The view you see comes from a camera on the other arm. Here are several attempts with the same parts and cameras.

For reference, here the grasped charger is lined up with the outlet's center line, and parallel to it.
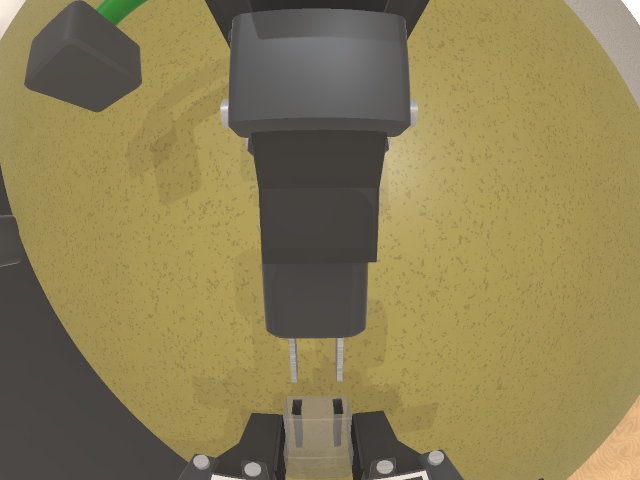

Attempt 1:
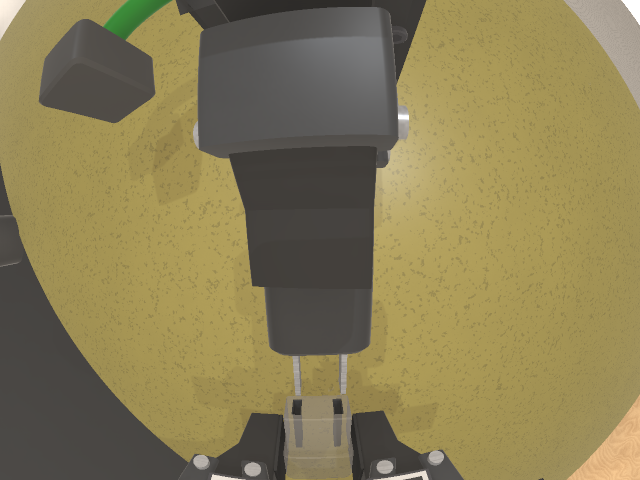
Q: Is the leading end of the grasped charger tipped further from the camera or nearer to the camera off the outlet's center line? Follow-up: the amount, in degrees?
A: 1° further
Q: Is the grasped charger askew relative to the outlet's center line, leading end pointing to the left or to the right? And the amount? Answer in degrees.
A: 0°
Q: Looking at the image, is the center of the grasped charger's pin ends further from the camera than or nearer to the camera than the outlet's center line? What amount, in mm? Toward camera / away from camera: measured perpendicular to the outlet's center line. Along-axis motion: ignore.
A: 2 mm nearer

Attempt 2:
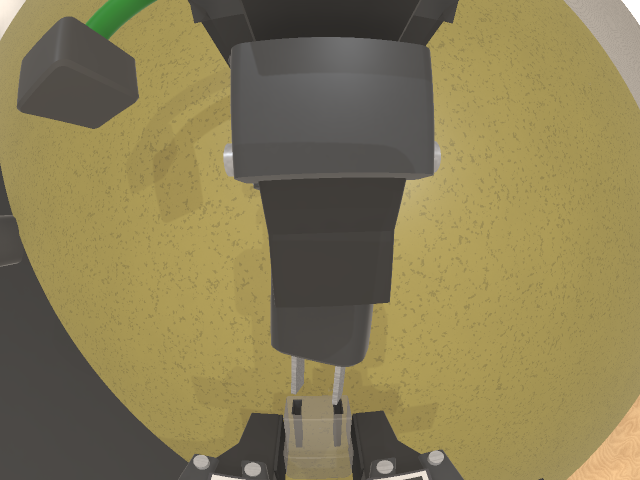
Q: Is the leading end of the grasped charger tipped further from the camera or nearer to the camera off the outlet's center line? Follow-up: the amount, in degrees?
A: 0°
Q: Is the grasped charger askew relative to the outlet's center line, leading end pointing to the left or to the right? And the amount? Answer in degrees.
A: 4° left
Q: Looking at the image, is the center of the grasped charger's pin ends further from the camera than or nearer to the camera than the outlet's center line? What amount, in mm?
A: 0 mm

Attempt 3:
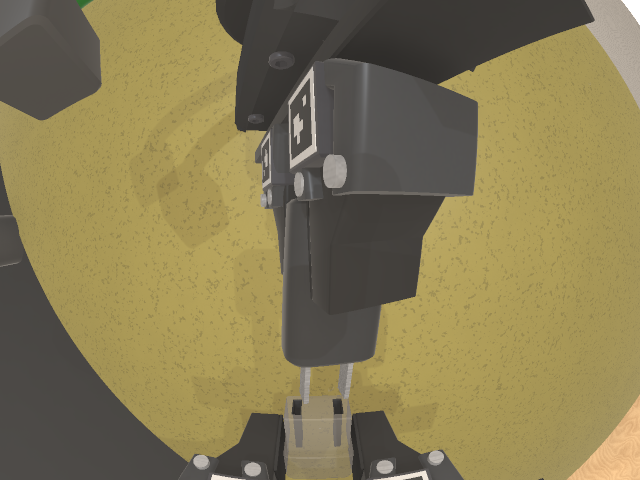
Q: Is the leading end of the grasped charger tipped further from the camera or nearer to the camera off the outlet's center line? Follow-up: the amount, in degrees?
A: 0°
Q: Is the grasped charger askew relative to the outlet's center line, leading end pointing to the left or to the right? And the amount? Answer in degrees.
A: 4° left
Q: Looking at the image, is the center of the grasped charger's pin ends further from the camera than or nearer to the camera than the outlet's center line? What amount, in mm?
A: 2 mm further

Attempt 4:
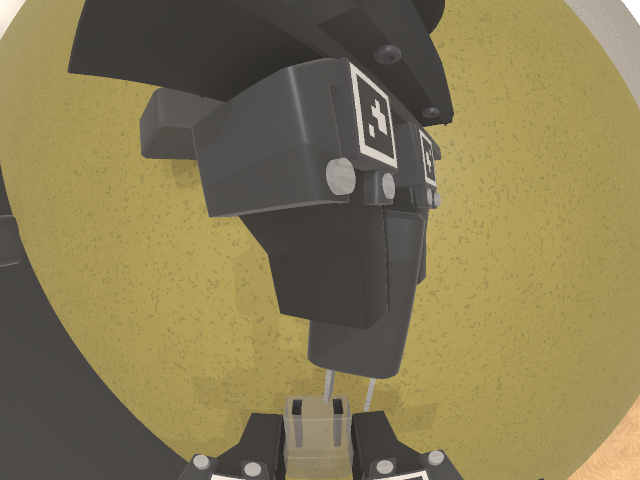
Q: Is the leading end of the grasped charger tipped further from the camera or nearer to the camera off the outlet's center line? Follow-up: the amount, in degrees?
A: 2° further
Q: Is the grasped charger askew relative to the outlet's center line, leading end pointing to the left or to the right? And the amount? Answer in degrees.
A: 5° left
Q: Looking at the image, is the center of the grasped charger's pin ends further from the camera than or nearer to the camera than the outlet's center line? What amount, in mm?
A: 2 mm further

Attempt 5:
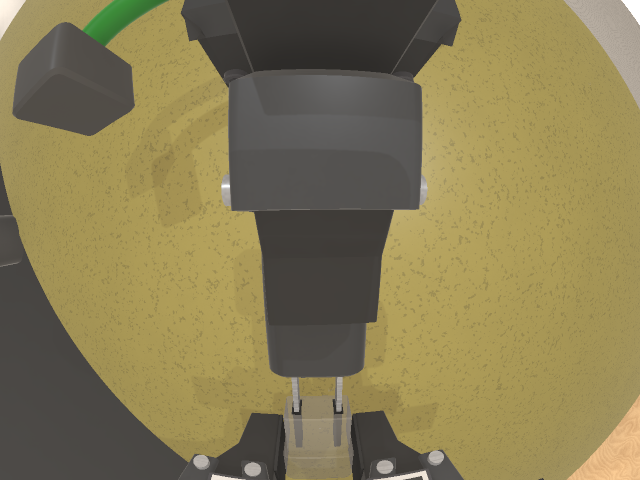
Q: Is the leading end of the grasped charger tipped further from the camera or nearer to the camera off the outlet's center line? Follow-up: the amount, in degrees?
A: 0°
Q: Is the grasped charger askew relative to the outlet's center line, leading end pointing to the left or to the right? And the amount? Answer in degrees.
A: 0°
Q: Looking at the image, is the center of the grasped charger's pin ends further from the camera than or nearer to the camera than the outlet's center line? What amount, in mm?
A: 0 mm

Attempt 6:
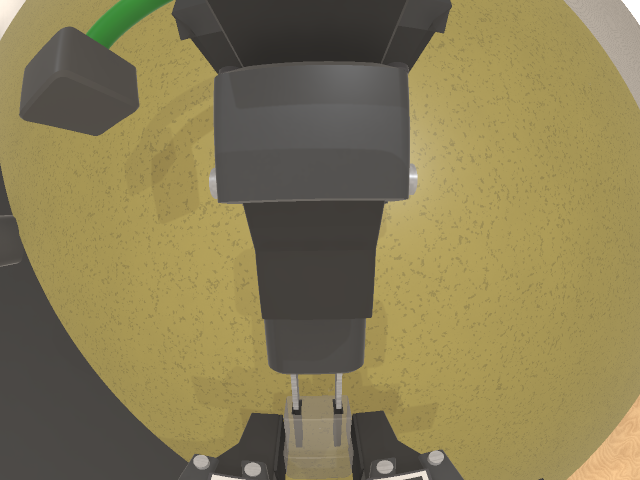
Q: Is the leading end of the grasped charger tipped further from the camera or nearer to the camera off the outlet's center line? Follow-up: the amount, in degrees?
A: 0°
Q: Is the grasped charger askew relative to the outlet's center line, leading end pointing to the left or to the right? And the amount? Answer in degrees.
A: 0°
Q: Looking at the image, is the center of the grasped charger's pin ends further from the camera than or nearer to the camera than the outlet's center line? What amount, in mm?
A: 0 mm

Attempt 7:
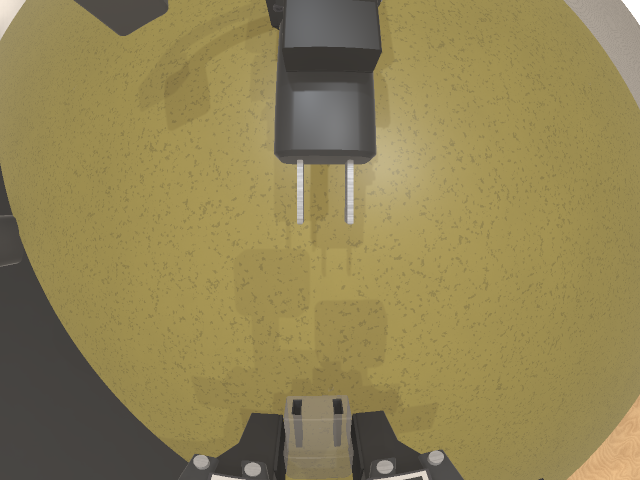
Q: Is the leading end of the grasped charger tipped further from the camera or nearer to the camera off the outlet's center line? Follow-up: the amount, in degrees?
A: 3° further
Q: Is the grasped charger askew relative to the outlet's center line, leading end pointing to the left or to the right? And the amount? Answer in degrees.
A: 1° left
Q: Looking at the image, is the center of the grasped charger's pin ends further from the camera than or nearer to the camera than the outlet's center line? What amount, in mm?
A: 4 mm further
